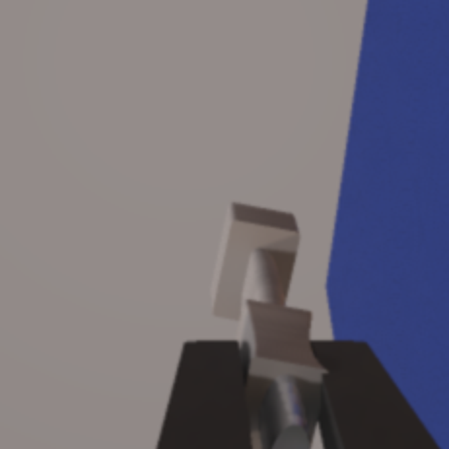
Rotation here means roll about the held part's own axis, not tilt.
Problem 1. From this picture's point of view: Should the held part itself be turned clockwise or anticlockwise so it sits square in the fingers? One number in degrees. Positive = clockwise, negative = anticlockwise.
-11
